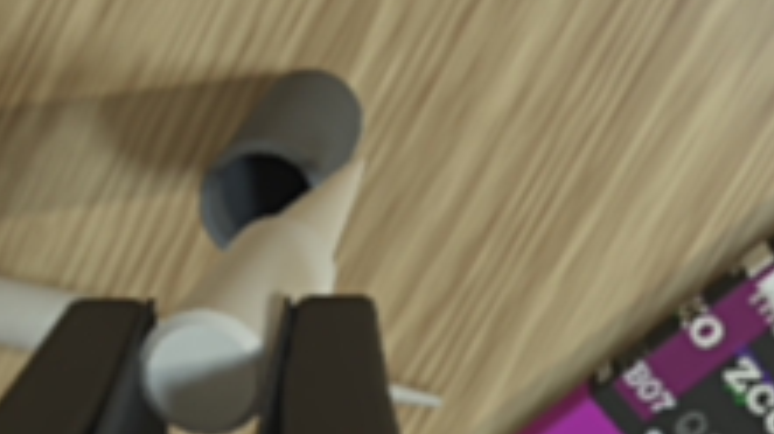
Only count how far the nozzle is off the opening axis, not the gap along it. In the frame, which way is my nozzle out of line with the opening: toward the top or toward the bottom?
top
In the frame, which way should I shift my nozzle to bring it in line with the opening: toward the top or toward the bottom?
bottom
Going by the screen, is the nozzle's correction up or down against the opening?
The correction is down on the screen.
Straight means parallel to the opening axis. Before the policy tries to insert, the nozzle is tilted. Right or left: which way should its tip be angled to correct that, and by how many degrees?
Left, 3 degrees
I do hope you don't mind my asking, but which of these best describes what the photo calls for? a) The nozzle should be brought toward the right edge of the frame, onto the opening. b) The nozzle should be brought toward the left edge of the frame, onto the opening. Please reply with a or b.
b
